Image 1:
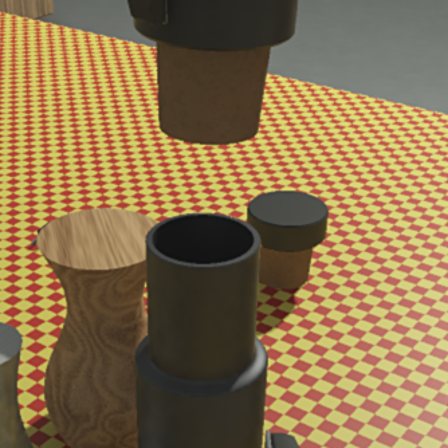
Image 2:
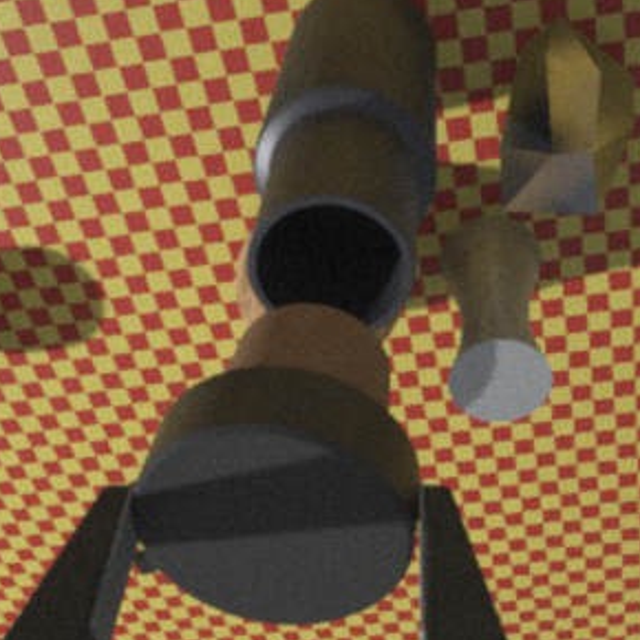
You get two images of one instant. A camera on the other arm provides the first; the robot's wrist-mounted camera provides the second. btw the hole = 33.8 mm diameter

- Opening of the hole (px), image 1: (202, 238)
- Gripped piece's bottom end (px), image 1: (208, 127)
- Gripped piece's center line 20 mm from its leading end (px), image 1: (212, 60)
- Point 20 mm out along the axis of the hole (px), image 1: (203, 182)
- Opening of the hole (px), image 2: (330, 271)
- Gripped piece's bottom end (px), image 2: (313, 369)
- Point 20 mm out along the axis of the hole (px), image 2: (322, 321)
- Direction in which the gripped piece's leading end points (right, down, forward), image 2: [0.08, -0.63, 0.77]
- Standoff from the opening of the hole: 38.7 mm
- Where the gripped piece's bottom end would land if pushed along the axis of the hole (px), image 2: (329, 265)
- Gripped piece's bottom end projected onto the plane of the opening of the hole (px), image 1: (206, 240)

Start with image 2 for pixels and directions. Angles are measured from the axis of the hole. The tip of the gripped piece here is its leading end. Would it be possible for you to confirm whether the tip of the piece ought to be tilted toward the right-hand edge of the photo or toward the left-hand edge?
It ought to be tilted toward the left-hand edge.

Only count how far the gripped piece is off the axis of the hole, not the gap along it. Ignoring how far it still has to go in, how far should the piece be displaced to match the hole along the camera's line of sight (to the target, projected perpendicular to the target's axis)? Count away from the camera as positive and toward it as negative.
+1.6 mm

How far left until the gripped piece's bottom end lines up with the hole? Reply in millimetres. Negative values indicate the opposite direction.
-0.4

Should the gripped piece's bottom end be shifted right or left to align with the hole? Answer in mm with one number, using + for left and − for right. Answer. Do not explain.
-0.4

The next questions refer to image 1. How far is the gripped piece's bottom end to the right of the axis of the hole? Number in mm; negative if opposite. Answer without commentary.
1.3
